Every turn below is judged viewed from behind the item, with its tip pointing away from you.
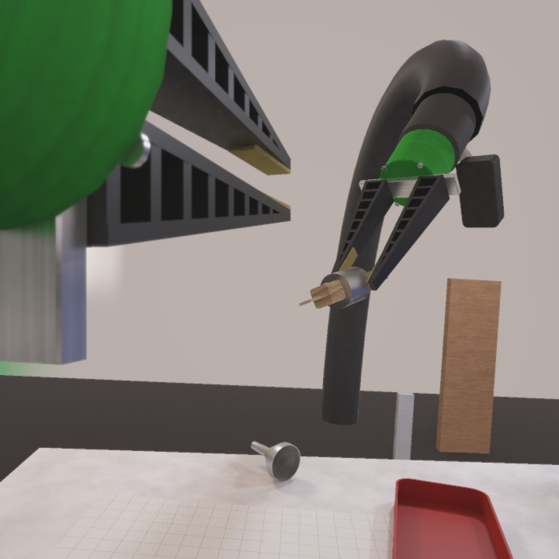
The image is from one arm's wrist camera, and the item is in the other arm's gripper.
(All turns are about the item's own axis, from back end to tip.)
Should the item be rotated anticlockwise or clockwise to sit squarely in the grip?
anticlockwise
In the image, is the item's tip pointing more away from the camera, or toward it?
toward
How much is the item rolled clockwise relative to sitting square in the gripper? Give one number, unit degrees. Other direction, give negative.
22
